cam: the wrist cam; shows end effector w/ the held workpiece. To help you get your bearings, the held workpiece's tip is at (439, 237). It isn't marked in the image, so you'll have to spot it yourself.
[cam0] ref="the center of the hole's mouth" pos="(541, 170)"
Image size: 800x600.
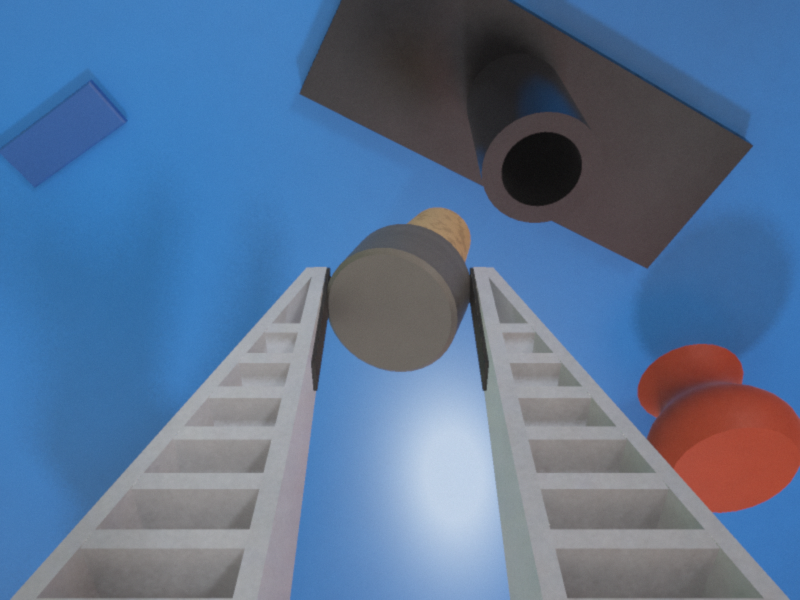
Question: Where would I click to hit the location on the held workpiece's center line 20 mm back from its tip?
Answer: (419, 267)
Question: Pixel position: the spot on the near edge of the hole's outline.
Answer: (535, 133)
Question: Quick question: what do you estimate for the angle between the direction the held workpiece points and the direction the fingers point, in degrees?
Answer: 18
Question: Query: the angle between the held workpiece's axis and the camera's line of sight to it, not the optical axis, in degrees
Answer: 24
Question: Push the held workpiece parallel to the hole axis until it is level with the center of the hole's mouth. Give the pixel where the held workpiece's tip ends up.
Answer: (438, 223)
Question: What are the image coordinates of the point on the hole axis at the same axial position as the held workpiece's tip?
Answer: (546, 183)
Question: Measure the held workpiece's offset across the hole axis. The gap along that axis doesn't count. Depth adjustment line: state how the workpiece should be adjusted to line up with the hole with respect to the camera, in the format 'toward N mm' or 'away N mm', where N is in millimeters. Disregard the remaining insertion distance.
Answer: toward 7.7 mm
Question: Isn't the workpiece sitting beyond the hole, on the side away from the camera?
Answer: Yes
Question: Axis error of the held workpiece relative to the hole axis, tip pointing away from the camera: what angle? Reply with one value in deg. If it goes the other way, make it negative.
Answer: 13
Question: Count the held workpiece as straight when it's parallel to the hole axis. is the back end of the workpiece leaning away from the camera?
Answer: no
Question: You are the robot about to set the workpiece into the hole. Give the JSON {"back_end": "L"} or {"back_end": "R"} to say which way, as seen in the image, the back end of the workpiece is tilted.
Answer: {"back_end": "L"}
